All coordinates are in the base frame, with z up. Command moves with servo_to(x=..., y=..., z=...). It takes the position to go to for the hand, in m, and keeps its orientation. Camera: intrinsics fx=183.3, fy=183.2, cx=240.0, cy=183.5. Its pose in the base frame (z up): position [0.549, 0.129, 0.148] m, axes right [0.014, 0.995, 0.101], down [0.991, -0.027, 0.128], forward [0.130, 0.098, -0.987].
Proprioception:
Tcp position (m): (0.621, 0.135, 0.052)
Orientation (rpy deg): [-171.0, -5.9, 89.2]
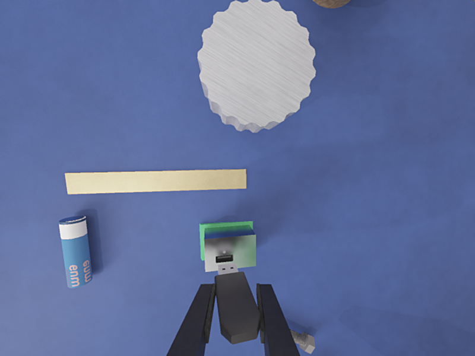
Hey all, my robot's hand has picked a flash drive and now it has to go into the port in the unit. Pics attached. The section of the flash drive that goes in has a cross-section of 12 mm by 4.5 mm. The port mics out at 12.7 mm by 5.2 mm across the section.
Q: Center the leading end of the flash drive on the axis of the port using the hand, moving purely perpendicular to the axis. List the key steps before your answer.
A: Now at (0.621, 0.135, 0.052)
Move by (-0.001, -0.001, 0.000)
x: 0.621 - 0.001 = 0.620
y: 0.135 - 0.001 = 0.134
z: 0.052 + 0.000 = 0.052
Answer: servo_to(x=0.620, y=0.134, z=0.052)
